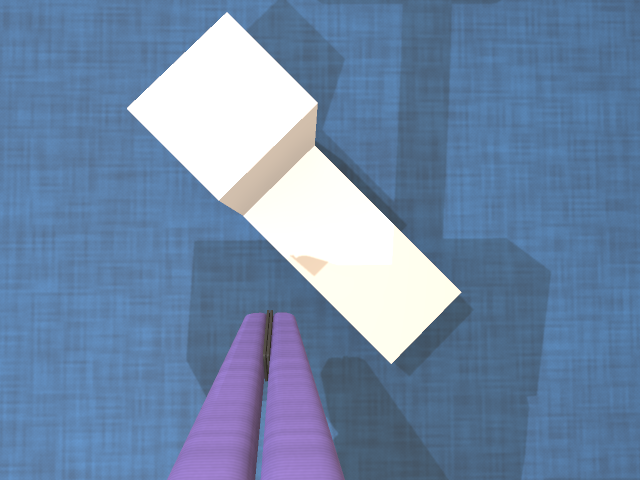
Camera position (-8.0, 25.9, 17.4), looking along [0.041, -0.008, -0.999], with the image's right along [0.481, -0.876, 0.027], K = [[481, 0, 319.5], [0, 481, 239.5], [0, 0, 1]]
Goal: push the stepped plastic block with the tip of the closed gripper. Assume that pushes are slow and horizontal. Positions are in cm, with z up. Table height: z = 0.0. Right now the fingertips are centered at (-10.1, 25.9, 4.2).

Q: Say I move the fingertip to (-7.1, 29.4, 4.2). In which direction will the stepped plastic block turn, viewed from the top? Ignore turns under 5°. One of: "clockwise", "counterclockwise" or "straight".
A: clockwise

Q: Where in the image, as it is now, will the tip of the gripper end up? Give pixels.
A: (211, 164)

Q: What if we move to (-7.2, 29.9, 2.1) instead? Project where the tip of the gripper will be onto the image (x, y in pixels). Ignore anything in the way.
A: (207, 172)

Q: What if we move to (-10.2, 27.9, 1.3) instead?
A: (222, 284)

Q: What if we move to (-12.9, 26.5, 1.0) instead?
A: (221, 374)

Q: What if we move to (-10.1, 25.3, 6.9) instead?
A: (284, 353)

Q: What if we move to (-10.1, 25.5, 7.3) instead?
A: (274, 352)

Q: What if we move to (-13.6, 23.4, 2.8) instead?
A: (290, 458)

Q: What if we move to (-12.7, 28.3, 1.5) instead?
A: (171, 345)
